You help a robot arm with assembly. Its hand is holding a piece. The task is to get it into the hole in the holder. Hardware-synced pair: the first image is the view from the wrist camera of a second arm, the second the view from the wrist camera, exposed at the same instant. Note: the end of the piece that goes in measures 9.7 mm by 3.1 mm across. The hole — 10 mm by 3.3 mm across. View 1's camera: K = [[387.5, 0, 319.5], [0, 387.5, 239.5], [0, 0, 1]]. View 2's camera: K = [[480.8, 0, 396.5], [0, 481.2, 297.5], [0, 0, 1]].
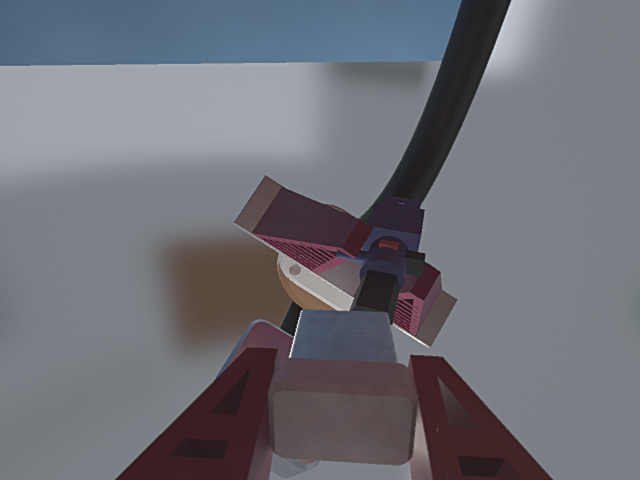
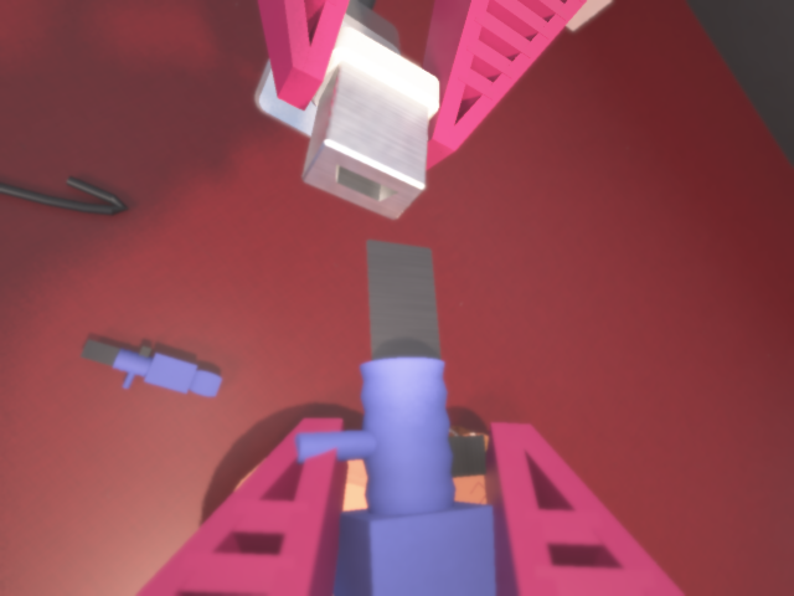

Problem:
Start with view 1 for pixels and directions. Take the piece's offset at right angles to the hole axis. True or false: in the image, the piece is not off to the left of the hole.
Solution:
True

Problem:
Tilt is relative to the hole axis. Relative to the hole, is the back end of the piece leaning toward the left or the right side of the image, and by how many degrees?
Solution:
Toward the right side, 12.6 degrees

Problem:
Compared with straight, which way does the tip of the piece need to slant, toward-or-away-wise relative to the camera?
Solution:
Toward the camera

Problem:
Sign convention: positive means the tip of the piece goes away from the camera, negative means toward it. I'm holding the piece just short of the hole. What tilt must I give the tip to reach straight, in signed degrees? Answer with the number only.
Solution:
-5.9

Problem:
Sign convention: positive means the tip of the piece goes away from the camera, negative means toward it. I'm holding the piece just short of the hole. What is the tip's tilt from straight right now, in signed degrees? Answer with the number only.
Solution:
5.9

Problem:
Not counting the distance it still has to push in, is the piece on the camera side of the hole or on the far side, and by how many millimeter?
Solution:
On the far side, 1.4 mm.
